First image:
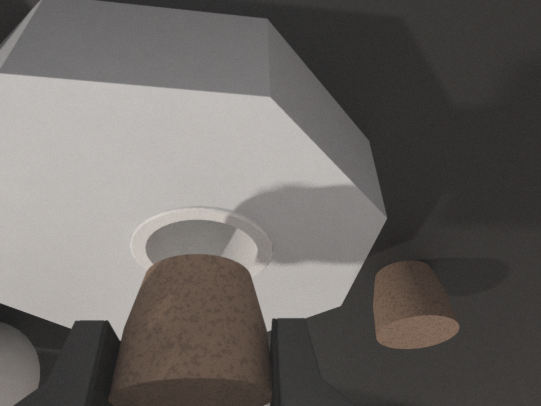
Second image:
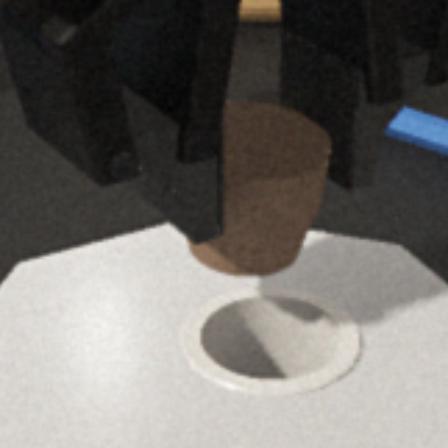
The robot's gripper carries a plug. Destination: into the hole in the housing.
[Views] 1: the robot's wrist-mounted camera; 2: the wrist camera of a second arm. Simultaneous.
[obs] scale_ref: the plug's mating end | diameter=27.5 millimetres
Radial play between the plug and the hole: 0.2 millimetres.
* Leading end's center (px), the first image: [199, 279]
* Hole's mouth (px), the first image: [202, 253]
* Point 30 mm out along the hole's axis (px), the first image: [192, 375]
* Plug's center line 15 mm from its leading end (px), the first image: [195, 351]
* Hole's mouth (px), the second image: [271, 336]
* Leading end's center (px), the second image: [243, 244]
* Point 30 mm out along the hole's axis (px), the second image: [275, 202]
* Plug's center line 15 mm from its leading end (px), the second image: [249, 179]
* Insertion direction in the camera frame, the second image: [-0.04, 0.84, 0.53]
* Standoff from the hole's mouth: 14.3 mm
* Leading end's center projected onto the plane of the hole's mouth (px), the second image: [242, 304]
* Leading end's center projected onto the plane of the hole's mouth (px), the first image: [203, 225]
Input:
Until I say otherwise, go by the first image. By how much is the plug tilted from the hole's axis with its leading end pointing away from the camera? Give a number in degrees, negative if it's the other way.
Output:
-3
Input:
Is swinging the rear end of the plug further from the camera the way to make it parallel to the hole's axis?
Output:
No
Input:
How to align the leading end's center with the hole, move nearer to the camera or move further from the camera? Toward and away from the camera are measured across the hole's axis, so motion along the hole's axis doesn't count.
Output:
Further
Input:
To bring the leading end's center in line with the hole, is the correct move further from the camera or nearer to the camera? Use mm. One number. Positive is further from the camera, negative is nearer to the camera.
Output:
11.9
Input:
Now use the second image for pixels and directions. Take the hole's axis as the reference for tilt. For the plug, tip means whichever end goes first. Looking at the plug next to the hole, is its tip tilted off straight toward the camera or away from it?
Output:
Its tip is tilted off away from the camera.
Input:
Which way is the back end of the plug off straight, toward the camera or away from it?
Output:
Toward the camera, by 2°.
